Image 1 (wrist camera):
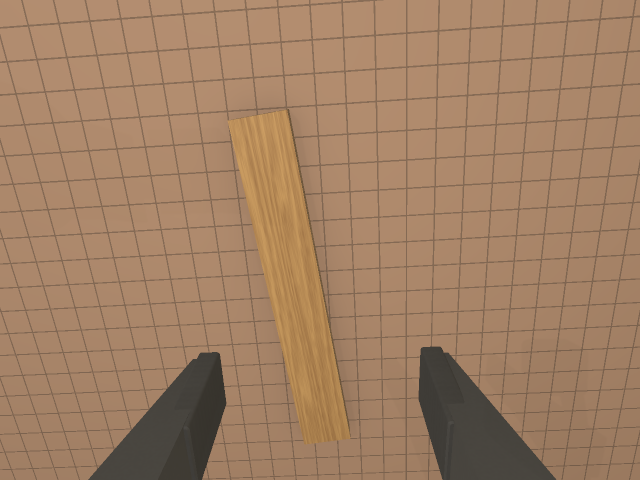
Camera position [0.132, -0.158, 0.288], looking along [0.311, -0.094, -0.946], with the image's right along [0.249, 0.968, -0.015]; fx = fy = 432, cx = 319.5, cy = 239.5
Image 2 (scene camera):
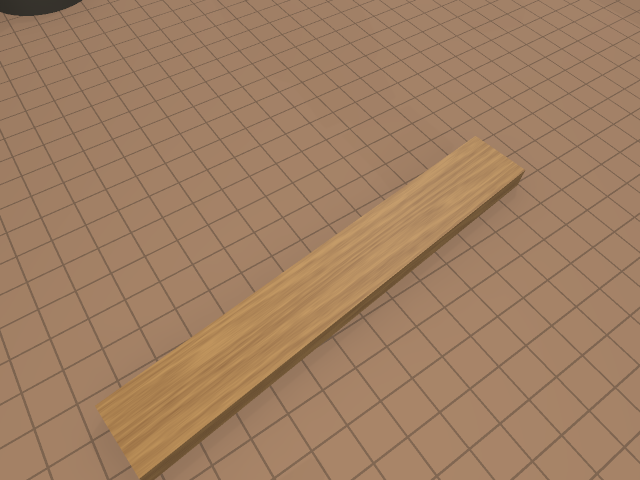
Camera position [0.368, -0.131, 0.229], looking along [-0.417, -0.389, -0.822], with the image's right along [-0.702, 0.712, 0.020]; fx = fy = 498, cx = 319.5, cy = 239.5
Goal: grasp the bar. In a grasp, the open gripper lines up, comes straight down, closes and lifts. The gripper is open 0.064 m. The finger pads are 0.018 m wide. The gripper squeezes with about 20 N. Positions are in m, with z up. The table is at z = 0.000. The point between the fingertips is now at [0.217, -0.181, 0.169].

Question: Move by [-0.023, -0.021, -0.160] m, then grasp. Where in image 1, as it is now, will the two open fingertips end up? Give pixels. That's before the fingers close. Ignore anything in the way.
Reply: [237, 205] and [333, 202]

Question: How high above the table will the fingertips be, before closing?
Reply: 0.009 m

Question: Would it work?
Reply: Yes.
